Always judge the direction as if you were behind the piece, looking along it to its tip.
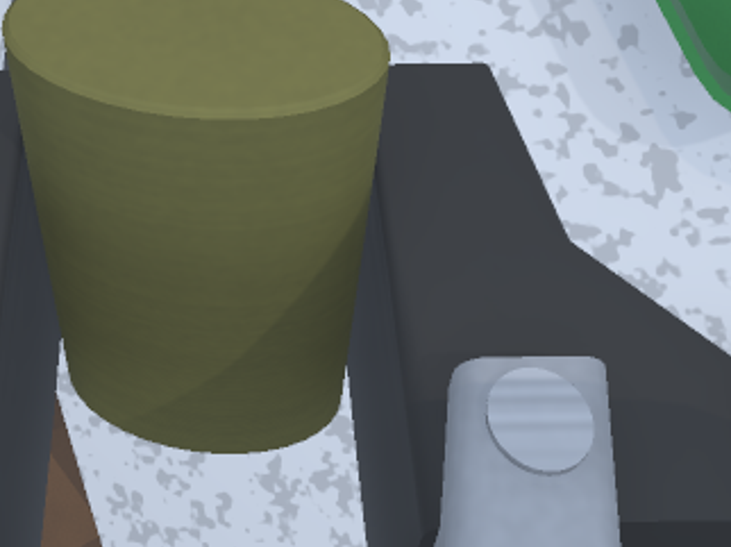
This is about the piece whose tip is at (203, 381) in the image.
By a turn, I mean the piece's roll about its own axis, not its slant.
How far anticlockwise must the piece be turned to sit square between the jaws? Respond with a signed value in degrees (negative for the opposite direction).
+9
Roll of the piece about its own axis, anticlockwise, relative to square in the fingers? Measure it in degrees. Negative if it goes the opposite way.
-9
